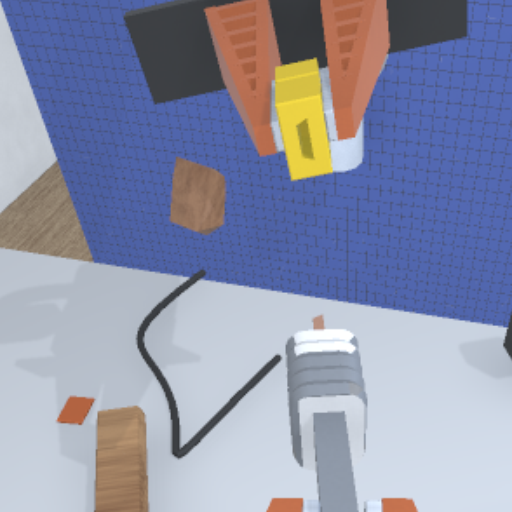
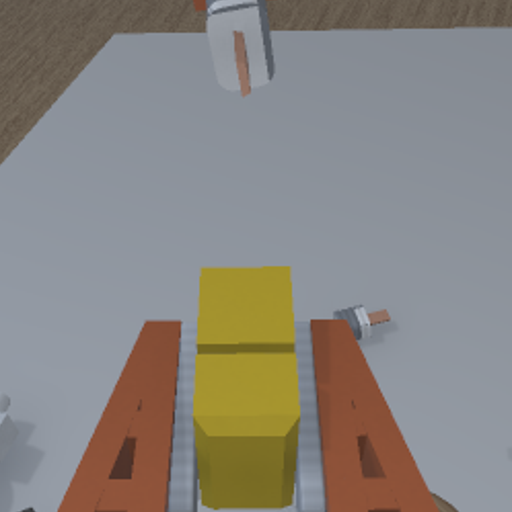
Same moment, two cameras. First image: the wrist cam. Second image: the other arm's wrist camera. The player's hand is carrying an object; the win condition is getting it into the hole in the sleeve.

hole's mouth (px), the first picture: (305, 140)
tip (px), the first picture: (318, 332)
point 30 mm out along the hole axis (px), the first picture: (308, 204)
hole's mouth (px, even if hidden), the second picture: (245, 316)
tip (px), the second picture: (243, 79)
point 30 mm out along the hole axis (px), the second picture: (244, 178)
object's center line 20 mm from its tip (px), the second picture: (239, 29)
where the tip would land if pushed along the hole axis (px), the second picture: (245, 337)
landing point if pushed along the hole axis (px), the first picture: (308, 158)
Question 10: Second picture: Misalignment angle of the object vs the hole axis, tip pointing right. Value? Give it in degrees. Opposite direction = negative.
2.0
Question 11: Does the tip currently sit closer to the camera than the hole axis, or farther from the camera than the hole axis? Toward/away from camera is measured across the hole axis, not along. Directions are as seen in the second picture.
farther
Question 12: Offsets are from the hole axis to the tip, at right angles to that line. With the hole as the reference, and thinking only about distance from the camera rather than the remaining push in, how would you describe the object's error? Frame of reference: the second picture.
Further from the camera than the target
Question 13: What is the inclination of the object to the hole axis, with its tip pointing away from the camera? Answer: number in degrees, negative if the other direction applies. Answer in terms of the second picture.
1.4
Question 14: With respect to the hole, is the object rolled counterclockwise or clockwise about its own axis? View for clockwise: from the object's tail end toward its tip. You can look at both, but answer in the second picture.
clockwise
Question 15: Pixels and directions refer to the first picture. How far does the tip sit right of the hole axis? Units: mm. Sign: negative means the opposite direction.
0.7
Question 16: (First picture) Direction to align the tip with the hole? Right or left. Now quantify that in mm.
0.7 mm left
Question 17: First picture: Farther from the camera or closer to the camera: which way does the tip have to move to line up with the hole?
closer
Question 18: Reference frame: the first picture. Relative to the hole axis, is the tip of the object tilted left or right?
left
